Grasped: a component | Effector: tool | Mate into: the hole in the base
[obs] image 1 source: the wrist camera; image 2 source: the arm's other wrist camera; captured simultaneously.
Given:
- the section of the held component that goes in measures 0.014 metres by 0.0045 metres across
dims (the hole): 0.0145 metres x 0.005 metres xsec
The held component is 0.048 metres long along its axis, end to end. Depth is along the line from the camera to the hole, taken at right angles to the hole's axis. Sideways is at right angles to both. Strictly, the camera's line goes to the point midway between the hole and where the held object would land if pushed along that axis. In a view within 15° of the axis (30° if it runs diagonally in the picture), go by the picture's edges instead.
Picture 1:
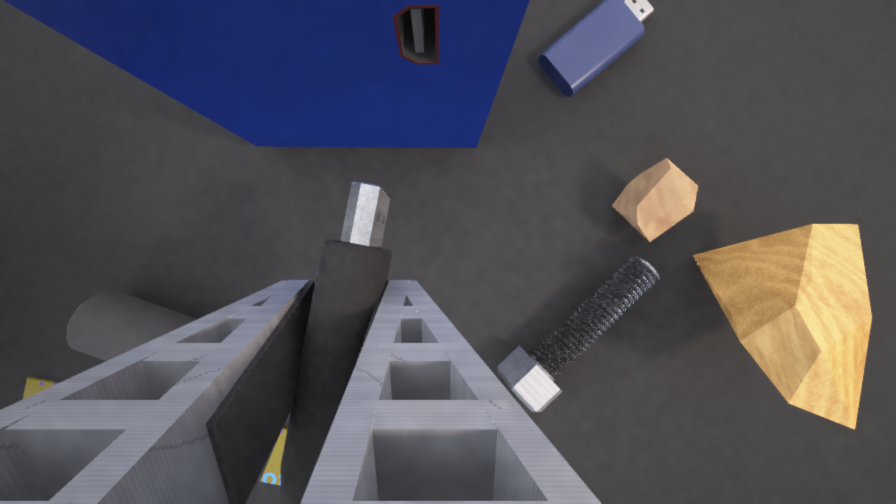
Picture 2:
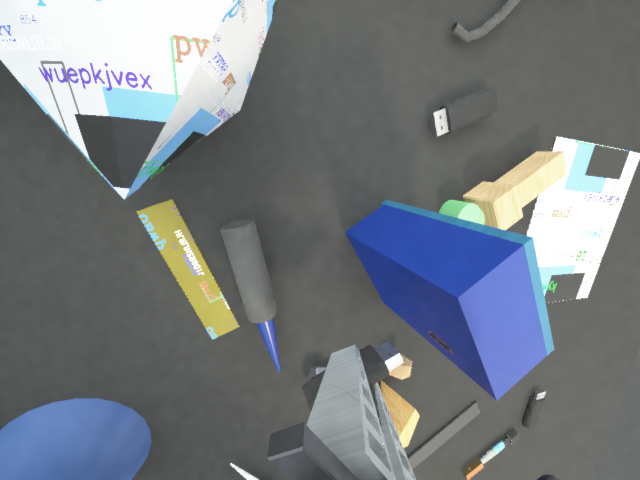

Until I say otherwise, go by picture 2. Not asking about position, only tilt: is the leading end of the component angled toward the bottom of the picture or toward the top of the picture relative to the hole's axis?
Down

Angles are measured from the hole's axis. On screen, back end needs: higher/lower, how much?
Lower, 7°

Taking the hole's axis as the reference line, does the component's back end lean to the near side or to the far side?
Near side

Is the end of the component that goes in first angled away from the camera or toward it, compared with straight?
away

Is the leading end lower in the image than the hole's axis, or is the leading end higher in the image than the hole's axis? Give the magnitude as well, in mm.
Higher, 10 mm

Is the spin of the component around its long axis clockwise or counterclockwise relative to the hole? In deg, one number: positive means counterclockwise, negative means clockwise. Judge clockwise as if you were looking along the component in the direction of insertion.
-1
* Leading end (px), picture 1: (372, 189)
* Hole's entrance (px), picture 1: (418, 38)
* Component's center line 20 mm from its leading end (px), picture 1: (348, 313)
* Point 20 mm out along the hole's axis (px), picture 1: (418, 178)
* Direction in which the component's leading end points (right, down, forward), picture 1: [0.19, -0.98, 0.00]
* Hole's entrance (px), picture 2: (439, 341)
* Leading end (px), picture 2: (394, 349)
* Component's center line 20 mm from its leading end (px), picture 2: (360, 370)
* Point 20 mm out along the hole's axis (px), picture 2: (408, 366)
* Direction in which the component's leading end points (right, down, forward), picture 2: [0.89, -0.41, 0.21]
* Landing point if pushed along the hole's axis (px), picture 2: (426, 324)
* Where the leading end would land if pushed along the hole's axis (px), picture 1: (371, 59)

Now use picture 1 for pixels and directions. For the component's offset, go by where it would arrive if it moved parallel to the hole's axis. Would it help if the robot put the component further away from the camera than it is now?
No

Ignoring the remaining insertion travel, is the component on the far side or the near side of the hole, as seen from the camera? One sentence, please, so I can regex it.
It is on the far side.
